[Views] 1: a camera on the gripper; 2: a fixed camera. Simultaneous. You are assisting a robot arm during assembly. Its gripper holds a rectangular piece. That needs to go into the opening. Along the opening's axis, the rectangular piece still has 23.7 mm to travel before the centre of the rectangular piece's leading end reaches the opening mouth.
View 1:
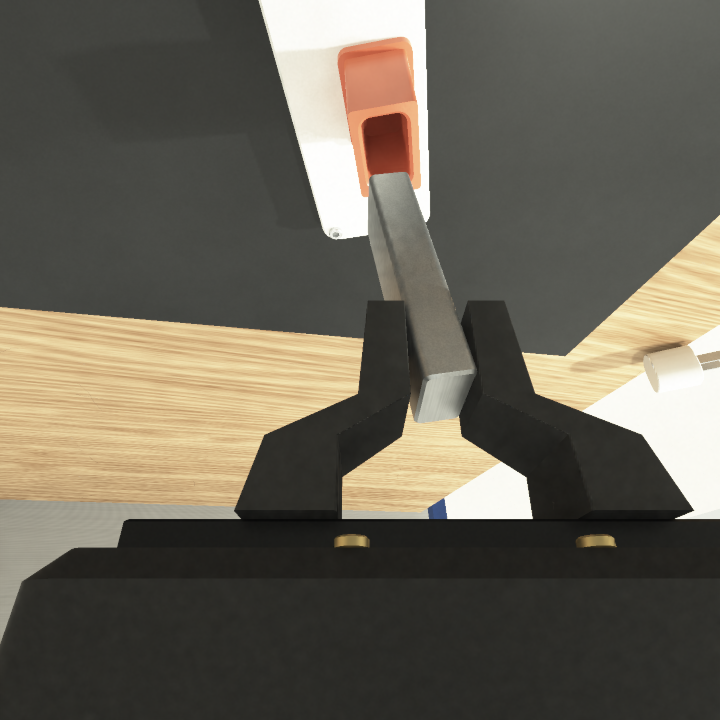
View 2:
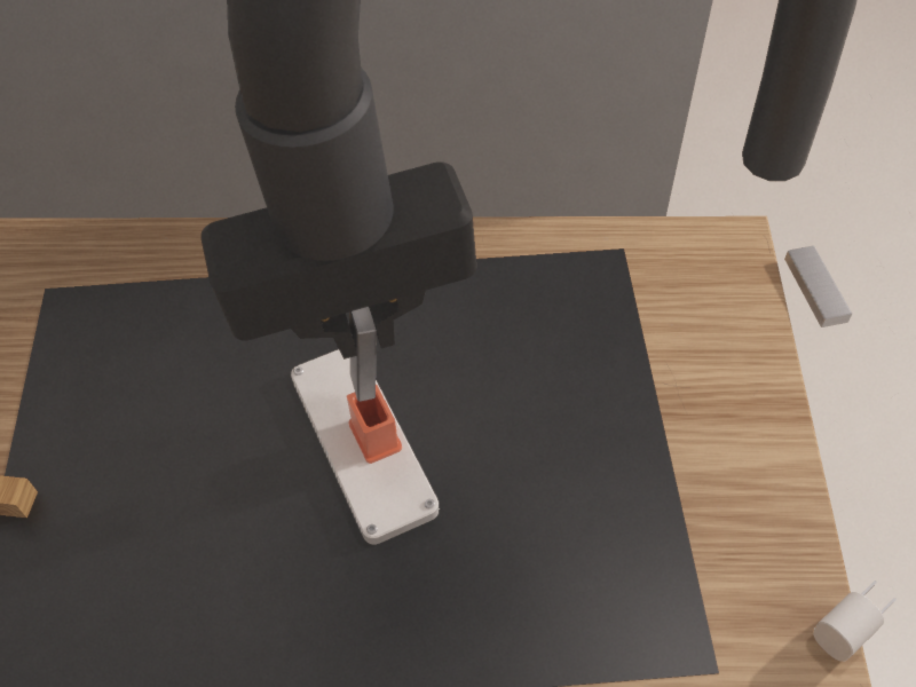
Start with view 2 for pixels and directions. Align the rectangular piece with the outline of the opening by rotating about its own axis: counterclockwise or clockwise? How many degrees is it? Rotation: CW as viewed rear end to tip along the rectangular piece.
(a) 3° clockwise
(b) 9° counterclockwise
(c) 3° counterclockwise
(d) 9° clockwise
b
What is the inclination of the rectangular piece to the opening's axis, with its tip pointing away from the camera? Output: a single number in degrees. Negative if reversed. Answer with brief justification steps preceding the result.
If it were straight, the rectangular piece would be seen about 34° from end-on
It's seen about 36° from end-on
Its rear end leans 36 - 34 = 2° away from the camera, so its tip points toward the camera
So: -2
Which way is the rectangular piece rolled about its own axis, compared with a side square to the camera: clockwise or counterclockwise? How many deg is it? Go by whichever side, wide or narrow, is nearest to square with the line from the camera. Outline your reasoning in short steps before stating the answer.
Across its tip, its midline runs from (354, 387) to (370, 384)
Square to the camera, that would run from (354, 386) to (370, 386)
So it's rolled about 14° counterclockwise
So: Counterclockwise, 14°
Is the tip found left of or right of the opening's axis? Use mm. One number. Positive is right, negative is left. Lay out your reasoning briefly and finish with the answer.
Tip at (362, 386), opening at (370, 408)
Gap along the axis ≈ 23.7 mm
Pushed straight in, it lands at (366, 408)
Its miss has a component of 3.8 px left
Scale that way ≈ 1.71 px/mm
Offset = 3.8 / 1.71 = 2.2 mm
So: -2.2
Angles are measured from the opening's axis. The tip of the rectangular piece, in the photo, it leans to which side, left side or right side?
left
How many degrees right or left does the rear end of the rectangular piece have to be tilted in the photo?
6° left.
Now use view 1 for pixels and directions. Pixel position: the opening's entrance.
(387, 153)
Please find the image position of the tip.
(386, 204)
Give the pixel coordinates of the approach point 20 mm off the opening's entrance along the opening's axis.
(393, 196)
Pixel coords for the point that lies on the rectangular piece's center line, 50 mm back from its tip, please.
(430, 352)
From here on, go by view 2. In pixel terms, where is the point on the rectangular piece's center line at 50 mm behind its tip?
(362, 331)
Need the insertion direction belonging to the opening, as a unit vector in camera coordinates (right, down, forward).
[0.02, 0.58, 0.81]
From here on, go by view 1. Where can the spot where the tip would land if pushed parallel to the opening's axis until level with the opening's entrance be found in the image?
(380, 152)
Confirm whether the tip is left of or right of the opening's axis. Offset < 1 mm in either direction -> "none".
Left
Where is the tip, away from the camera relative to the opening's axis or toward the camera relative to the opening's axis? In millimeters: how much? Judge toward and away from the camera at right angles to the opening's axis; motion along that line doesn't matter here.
Toward, 1.0 mm
